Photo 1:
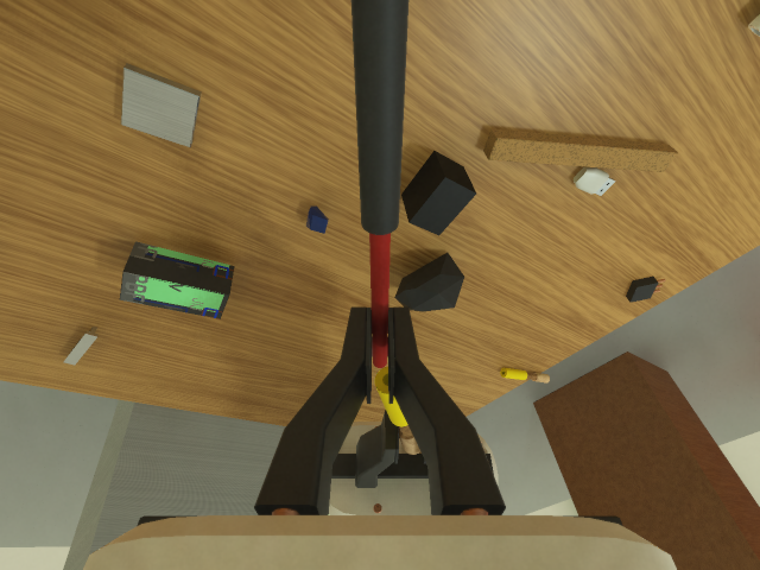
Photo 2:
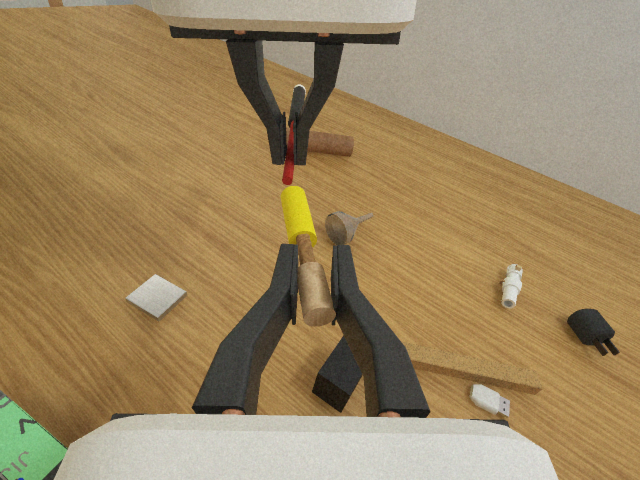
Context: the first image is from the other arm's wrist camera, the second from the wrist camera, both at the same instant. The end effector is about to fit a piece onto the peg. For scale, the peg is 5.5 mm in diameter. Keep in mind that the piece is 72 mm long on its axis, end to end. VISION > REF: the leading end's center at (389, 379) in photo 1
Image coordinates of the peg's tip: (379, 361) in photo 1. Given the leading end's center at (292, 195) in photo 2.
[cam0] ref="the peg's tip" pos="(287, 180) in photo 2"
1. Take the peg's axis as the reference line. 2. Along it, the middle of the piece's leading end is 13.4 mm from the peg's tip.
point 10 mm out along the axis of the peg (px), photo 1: (379, 374)
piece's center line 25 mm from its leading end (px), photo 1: (399, 405)
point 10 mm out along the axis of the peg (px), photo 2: (285, 192)
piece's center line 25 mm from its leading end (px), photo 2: (300, 228)
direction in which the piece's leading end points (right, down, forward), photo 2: [-0.19, -0.68, 0.71]
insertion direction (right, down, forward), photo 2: [0.01, -0.69, 0.72]
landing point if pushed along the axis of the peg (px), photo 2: (294, 180)
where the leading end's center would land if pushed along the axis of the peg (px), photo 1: (390, 362)

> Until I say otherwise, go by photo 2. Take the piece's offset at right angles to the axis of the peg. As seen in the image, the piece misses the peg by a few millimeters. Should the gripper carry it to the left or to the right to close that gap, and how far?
To the left, 3.8 mm

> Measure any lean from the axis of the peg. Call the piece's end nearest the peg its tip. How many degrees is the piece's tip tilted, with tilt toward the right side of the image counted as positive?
-11°
